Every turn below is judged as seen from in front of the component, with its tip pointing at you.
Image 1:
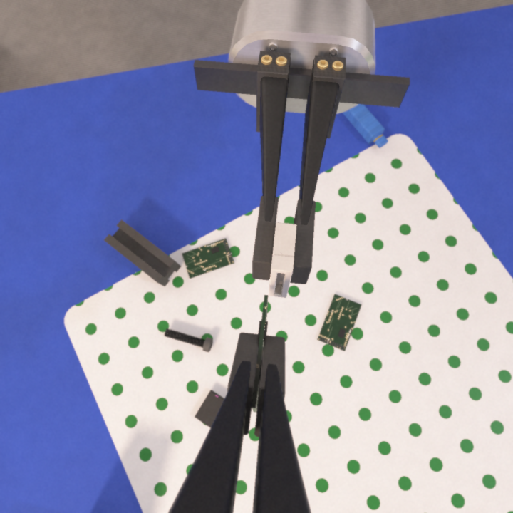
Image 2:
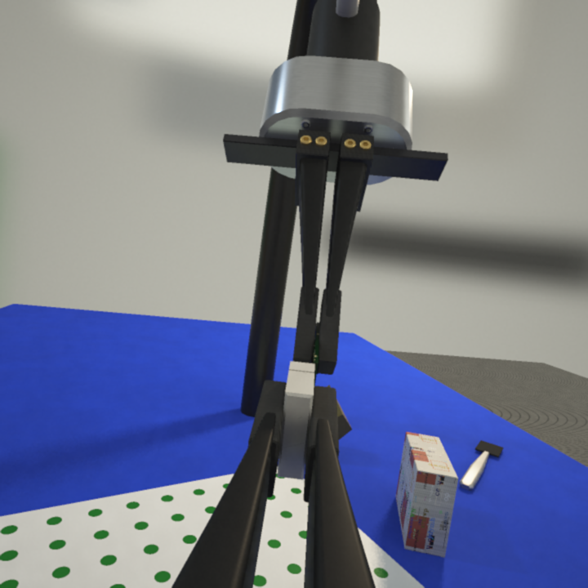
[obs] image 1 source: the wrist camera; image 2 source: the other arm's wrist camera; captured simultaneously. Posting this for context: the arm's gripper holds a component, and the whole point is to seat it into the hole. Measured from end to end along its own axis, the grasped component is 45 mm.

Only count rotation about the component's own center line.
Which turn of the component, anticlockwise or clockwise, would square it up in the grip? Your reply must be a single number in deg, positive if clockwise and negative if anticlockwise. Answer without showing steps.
-2
